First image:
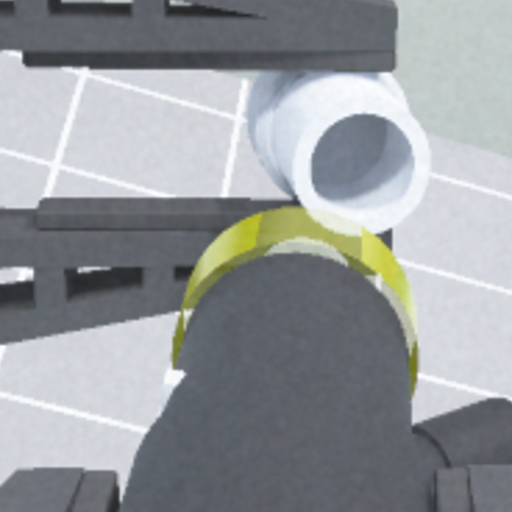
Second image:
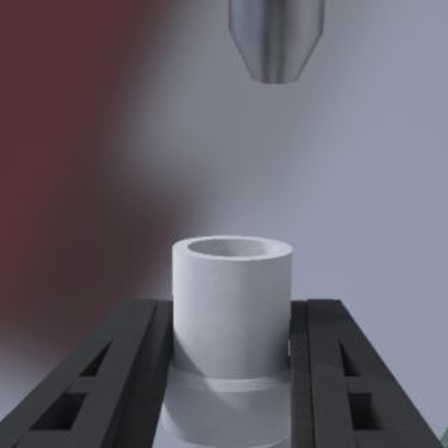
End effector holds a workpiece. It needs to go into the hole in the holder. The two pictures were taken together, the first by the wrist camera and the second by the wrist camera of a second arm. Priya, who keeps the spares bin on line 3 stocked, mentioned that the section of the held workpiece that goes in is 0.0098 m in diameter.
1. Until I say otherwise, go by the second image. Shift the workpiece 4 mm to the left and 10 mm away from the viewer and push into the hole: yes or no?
No. Swing the workpiece's back end 12° away from the viewer, pivoting on its tip. Then make that move, and guide it straight in.
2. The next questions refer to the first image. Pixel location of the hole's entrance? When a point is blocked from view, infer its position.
(362, 167)
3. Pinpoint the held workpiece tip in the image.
(304, 273)
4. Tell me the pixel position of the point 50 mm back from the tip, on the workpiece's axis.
(281, 497)
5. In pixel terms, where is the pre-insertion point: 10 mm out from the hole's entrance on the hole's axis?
(382, 193)
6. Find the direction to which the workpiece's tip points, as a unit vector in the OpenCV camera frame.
[-0.01, -0.47, 0.88]
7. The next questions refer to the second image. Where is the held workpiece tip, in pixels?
(274, 78)
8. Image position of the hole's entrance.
(233, 247)
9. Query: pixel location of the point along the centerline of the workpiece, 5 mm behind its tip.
(276, 29)
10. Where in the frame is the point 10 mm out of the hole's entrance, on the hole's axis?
(234, 164)
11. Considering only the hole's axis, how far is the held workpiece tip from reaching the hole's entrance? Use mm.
20 mm
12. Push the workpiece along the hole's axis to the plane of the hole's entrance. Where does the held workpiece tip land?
(269, 265)
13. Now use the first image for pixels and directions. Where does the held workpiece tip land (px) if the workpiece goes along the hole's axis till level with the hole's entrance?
(271, 213)
